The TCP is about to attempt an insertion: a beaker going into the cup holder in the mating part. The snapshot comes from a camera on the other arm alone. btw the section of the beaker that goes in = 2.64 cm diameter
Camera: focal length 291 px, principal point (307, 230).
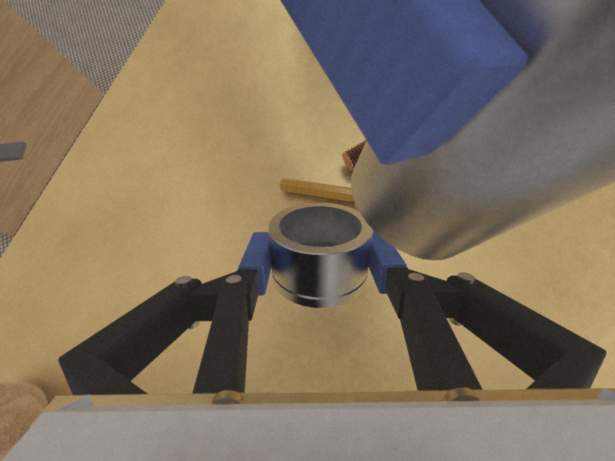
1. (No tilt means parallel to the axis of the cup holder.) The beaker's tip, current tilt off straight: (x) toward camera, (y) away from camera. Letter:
y
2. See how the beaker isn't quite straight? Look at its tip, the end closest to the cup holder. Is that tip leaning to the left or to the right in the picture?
Left
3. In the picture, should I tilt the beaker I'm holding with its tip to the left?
No
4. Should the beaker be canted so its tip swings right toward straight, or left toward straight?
Right
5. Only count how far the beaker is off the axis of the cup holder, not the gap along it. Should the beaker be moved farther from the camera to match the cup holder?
Yes
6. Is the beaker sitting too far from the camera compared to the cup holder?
No
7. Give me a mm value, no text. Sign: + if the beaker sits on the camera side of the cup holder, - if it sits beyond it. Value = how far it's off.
42.2
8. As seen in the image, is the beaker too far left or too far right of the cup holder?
Too far right
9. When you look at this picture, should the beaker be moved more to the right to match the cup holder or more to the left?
left
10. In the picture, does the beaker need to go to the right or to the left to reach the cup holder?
It needs to go to the left.
